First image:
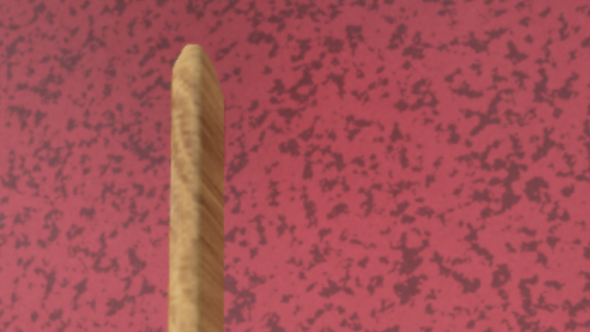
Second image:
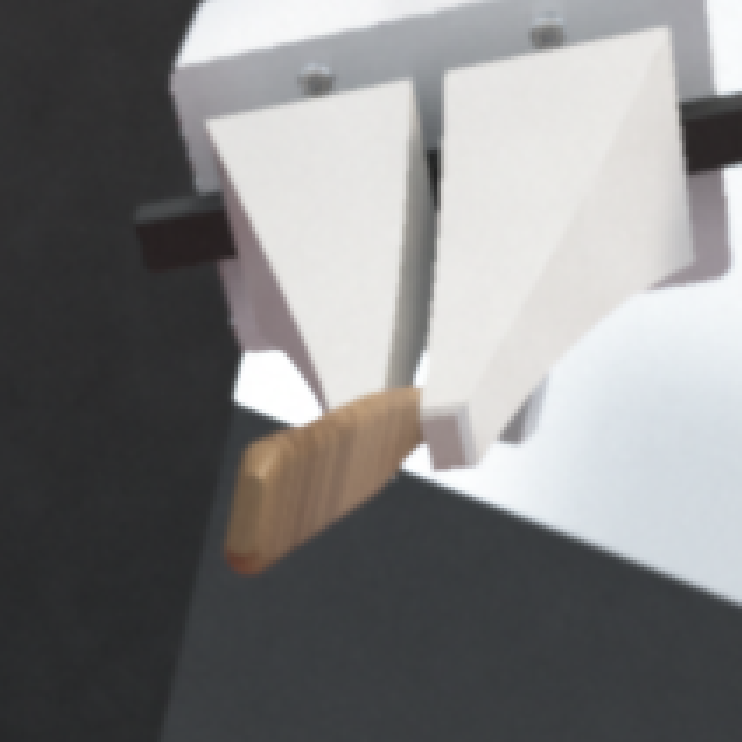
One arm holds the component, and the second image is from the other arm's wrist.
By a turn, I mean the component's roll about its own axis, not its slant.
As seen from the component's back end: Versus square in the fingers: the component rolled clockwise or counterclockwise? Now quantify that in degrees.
counterclockwise, 20°
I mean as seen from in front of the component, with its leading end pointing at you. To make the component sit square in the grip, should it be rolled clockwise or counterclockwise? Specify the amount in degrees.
counterclockwise, 20°
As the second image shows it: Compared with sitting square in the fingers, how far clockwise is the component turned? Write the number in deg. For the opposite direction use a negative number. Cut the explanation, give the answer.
20
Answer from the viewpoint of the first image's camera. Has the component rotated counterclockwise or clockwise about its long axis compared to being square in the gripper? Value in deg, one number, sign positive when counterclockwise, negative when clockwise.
20
